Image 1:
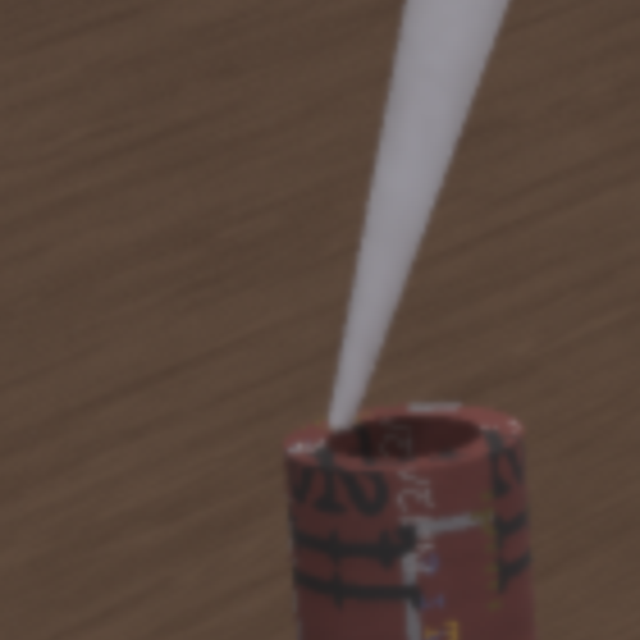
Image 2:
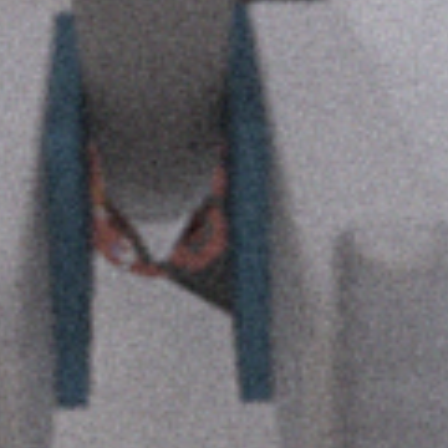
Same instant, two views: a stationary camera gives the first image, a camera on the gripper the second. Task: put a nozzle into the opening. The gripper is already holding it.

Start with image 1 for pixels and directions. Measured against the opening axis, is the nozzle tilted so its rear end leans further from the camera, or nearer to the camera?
further
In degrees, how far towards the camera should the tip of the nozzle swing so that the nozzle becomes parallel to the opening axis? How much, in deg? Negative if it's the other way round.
-10
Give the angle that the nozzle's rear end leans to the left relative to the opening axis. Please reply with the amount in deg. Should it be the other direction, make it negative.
-19
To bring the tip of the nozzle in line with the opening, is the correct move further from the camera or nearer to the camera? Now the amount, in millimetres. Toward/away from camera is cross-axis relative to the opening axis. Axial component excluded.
3.7 mm further
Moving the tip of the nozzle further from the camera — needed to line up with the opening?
yes
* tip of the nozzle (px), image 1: [339, 426]
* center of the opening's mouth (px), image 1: [403, 437]
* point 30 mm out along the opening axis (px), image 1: [376, 51]
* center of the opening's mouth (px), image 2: [157, 194]
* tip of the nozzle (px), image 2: [160, 253]
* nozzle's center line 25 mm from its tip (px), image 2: [158, 207]
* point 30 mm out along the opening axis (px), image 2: [138, 248]
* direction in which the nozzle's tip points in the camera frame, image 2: [0.00, 0.30, 0.96]
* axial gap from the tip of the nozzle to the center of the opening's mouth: 2.2 mm
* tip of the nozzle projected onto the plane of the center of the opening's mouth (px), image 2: [161, 249]
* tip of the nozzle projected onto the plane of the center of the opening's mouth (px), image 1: [341, 454]
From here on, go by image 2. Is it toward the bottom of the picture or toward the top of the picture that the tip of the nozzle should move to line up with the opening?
up
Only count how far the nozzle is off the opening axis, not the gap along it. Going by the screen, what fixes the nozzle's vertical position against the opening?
Bring it higher
